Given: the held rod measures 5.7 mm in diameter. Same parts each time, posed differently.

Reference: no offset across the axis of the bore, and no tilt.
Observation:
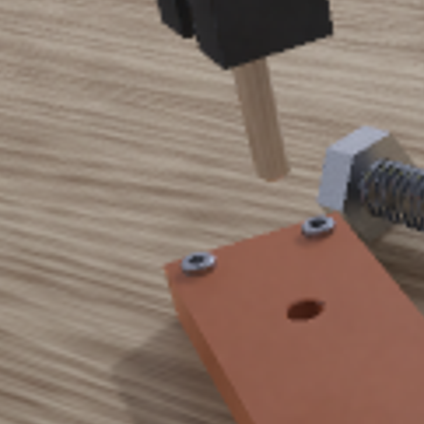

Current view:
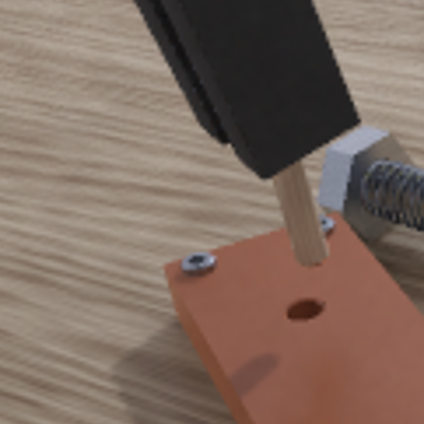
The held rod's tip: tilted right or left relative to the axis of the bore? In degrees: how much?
4° right
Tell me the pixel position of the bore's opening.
(304, 309)
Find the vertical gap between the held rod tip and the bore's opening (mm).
9.8
